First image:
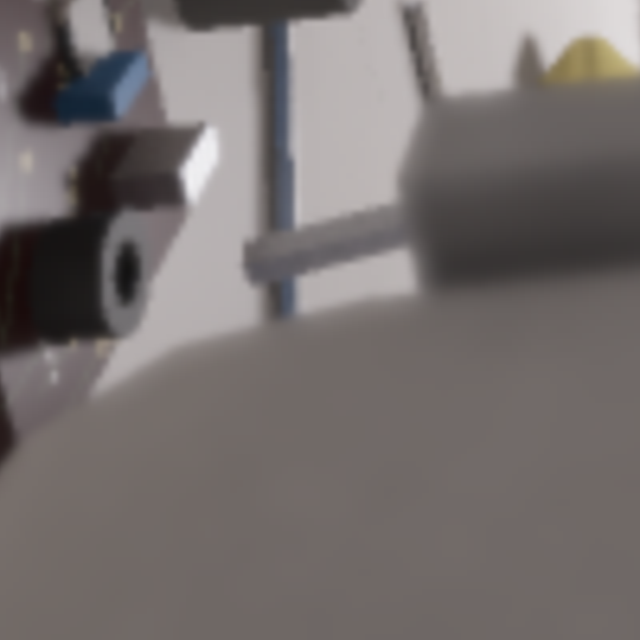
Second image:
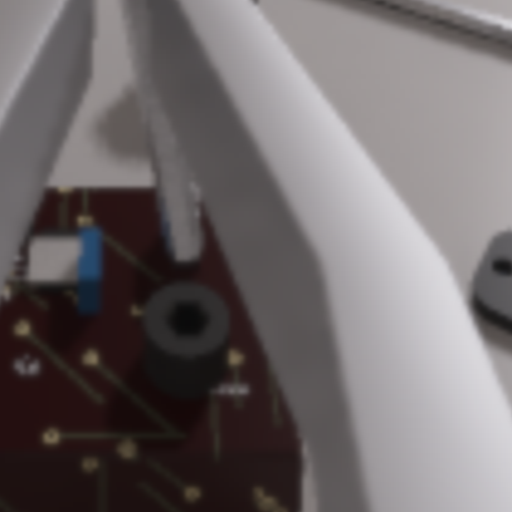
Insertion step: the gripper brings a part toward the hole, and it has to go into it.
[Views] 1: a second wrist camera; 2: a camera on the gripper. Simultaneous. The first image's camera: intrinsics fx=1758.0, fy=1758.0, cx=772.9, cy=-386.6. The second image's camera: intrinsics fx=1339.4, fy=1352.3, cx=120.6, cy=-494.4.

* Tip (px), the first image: (250, 263)
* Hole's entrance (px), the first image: (127, 272)
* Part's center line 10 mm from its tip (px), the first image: (345, 238)
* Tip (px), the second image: (185, 248)
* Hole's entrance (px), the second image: (187, 318)
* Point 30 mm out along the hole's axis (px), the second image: (189, 137)
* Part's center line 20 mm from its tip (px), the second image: (162, 126)
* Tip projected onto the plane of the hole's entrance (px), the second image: (184, 326)
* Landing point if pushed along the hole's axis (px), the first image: (121, 277)
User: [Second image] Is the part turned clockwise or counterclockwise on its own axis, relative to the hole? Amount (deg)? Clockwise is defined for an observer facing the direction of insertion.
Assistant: Can't tell exactly from this view: somewhere between 24° clockwise and 14° counterclockwise. A closer look or another angle would help.
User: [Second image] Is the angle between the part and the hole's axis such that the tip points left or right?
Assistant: Right
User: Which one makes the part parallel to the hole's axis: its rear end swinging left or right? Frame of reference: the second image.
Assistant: Right
